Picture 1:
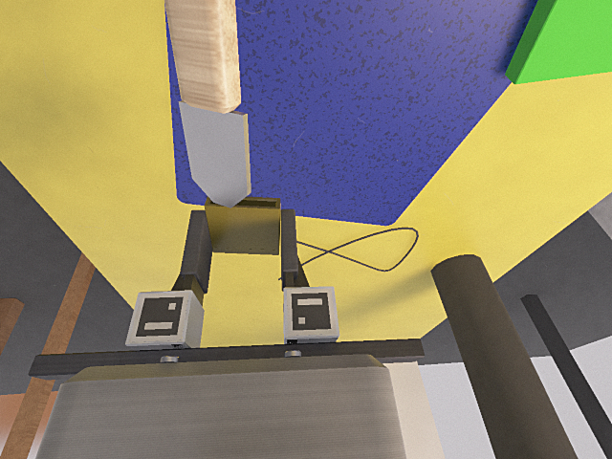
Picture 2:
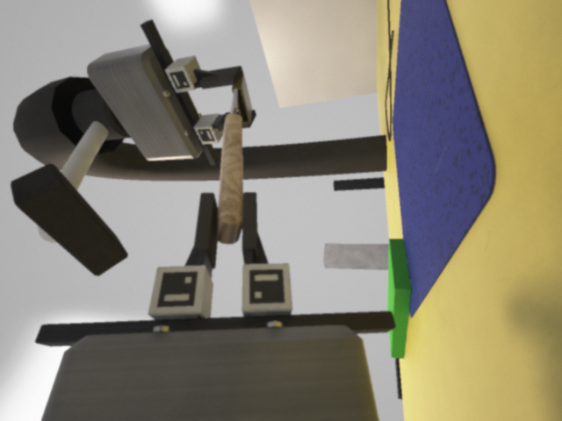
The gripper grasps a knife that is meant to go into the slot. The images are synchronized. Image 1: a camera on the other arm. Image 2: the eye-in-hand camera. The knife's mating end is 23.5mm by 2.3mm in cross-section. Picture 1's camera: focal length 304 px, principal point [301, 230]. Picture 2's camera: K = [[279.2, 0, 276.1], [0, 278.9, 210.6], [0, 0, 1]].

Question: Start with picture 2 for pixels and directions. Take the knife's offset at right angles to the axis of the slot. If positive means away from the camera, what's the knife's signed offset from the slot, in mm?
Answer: -4 mm
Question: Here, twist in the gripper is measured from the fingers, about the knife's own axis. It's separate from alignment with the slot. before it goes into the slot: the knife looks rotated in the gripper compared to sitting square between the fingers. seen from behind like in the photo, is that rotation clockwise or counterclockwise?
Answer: clockwise
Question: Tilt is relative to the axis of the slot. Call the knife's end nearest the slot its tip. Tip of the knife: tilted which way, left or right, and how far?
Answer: 4° to the left
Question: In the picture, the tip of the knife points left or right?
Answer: left
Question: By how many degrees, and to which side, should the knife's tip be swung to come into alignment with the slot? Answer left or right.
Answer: 4 degrees, right
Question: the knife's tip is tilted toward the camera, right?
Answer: no
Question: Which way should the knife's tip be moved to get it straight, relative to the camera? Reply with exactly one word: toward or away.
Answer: toward
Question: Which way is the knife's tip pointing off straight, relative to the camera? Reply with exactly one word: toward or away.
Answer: away
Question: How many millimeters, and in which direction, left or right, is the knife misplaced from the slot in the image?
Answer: 7 mm, left
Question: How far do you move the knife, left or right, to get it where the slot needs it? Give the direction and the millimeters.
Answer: 7 mm right
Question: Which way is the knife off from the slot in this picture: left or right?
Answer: left
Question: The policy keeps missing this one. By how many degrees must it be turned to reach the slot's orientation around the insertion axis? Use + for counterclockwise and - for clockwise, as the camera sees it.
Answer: 25°
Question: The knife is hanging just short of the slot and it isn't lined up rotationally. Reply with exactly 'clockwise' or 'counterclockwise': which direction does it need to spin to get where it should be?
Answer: counterclockwise
